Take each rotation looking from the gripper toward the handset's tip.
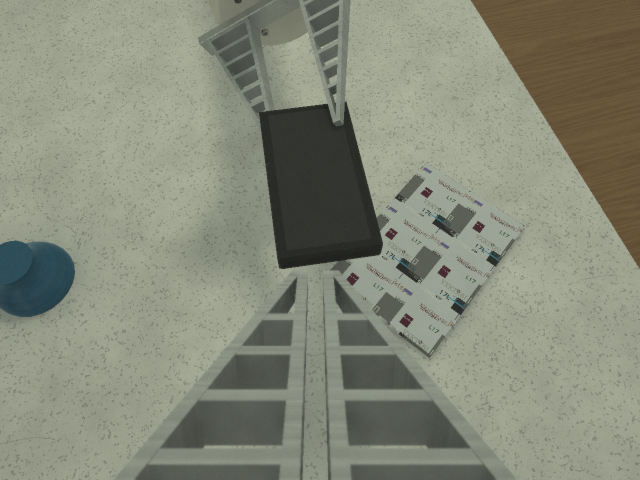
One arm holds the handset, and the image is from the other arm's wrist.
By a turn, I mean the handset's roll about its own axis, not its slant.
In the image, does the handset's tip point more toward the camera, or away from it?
toward
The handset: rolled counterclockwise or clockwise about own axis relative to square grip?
counterclockwise
